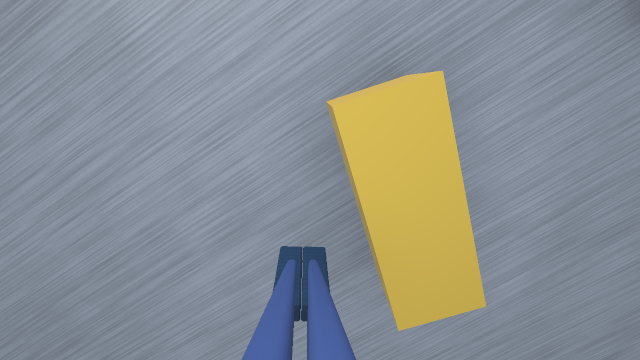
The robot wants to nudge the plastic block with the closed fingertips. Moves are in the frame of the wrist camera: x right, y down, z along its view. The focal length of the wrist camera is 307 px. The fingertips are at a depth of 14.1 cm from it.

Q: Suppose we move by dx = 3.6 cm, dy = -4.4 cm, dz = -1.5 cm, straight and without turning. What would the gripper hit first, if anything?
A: The plastic block

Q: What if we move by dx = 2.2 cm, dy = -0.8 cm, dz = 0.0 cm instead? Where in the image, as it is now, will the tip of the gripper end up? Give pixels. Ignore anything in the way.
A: [349, 236]

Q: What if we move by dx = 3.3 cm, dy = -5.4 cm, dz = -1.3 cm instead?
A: [379, 132]
